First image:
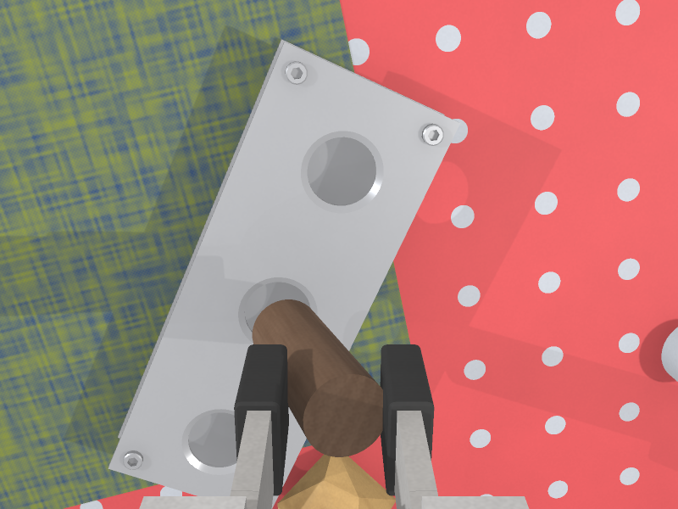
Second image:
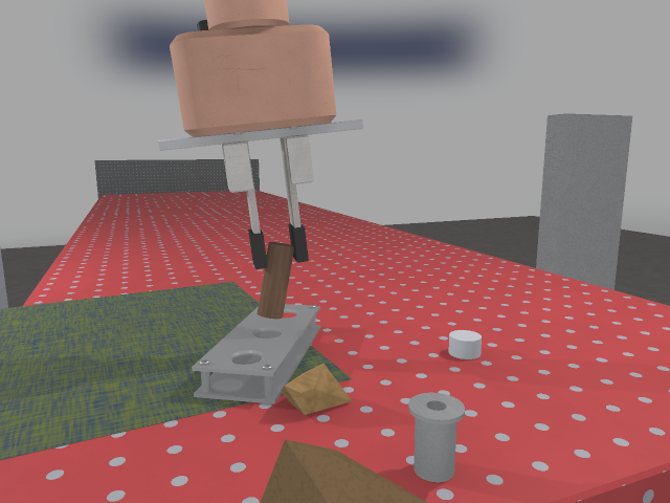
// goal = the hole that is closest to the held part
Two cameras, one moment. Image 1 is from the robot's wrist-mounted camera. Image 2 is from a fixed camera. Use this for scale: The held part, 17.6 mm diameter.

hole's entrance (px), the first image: (278, 314)
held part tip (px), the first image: (286, 332)
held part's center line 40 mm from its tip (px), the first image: (332, 396)
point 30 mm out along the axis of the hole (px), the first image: (282, 364)
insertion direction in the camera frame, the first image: [-0.11, -0.32, 0.94]
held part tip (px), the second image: (270, 315)
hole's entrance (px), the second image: (268, 332)
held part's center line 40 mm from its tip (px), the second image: (279, 257)
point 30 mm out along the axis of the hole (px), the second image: (266, 290)
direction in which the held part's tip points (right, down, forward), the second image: [-0.17, 0.98, 0.08]
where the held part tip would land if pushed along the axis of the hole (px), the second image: (270, 332)
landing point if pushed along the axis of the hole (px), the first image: (283, 314)
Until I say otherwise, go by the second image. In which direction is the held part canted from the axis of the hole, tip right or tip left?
left
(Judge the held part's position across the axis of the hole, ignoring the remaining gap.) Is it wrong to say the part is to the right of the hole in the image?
No
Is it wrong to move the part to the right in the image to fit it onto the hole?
Yes
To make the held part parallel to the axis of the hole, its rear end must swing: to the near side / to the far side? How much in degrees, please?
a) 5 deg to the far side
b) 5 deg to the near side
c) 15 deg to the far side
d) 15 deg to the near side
b
